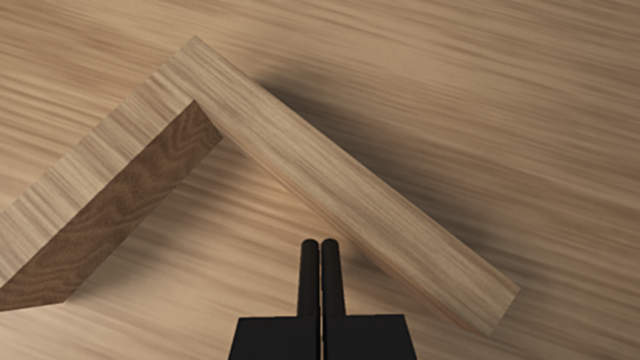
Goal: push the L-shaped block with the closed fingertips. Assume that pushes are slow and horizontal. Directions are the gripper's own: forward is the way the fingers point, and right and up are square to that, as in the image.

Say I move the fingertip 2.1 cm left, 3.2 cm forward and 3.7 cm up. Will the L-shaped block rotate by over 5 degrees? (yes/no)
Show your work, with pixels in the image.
The push goes from (320, 258) to (251, 101).
In the image, it goes mostly up.
The center of mass is at (237, 186).
The push's line passes right of the center of mass.
Pushing up, right of the center of mass, turns it counterclockwise.
Answer: yes
